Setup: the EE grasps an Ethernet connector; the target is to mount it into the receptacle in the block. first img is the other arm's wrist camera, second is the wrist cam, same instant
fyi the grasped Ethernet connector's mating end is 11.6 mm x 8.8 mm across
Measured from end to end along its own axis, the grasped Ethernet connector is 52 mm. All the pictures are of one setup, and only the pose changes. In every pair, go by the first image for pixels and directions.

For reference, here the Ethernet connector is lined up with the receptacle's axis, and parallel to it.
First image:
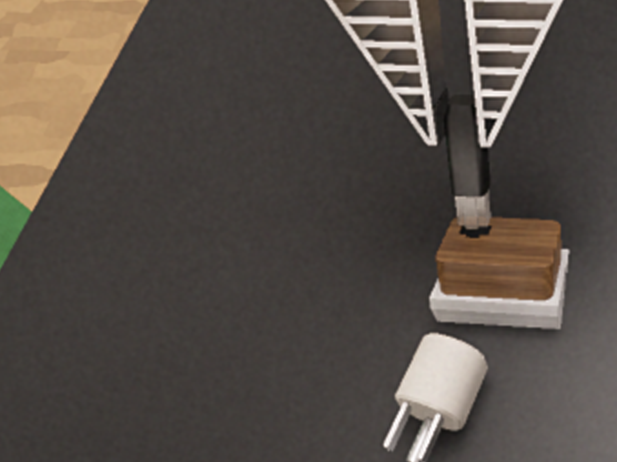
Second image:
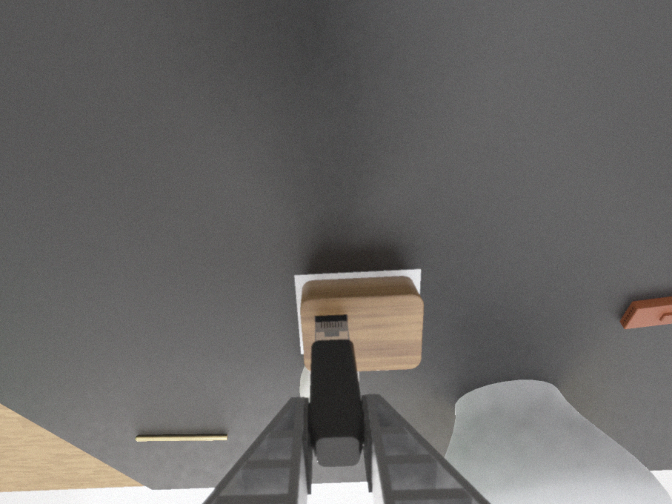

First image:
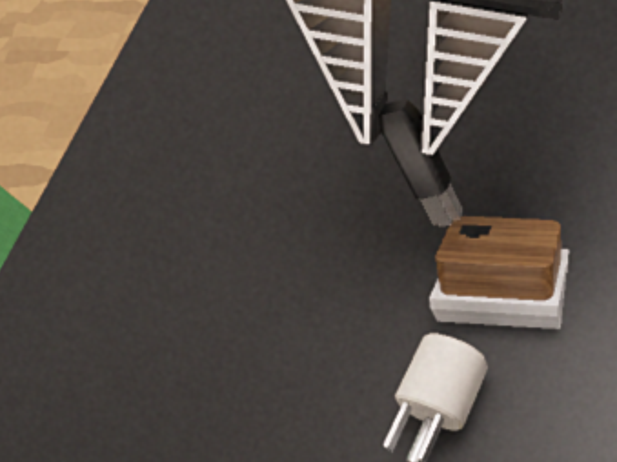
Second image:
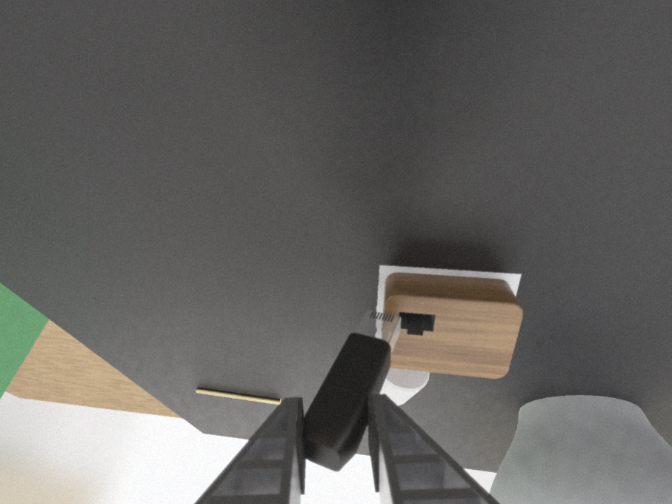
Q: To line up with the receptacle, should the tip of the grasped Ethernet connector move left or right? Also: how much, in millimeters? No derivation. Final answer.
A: 10.2 mm right

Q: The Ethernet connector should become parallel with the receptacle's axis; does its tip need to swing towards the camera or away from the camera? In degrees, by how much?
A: 1° towards
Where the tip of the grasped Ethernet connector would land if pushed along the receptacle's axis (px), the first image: [449, 225]

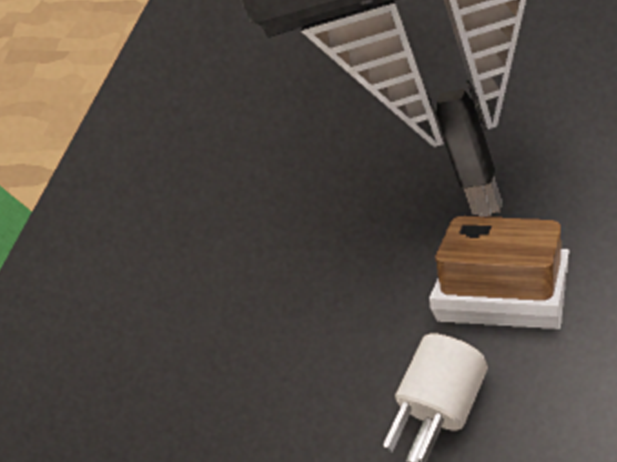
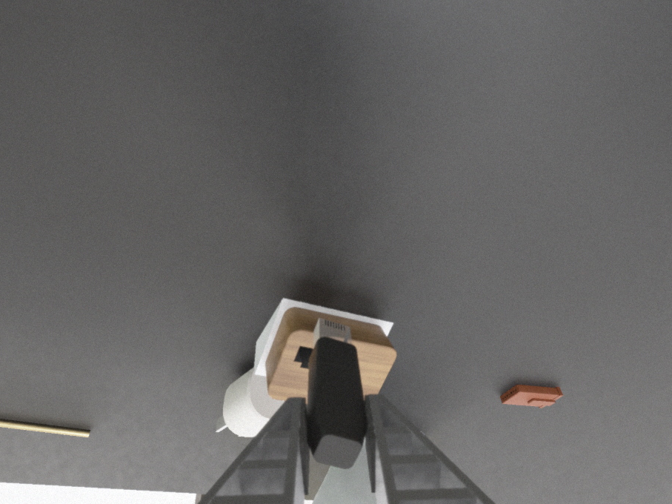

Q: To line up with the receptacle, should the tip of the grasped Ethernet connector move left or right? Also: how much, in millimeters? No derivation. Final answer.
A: 5.8 mm left
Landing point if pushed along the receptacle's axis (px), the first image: [488, 212]

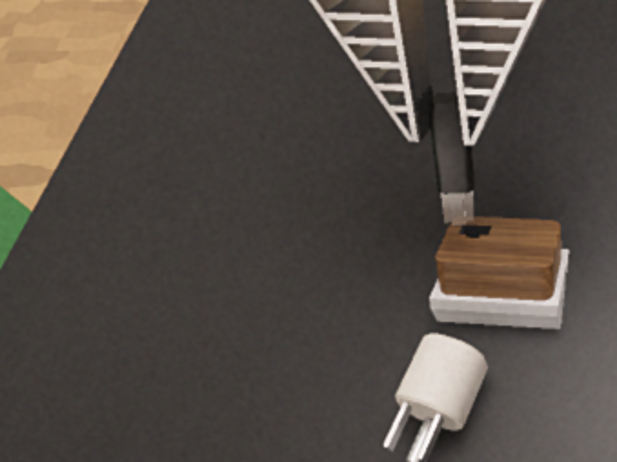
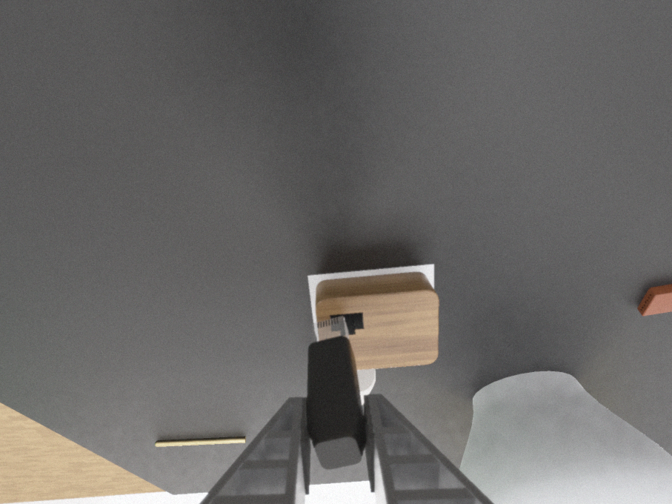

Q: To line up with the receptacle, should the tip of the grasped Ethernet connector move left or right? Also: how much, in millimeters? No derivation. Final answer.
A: 5.6 mm right

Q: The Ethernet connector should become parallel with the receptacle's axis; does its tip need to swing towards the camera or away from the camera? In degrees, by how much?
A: 2° towards
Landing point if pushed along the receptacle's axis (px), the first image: [460, 227]
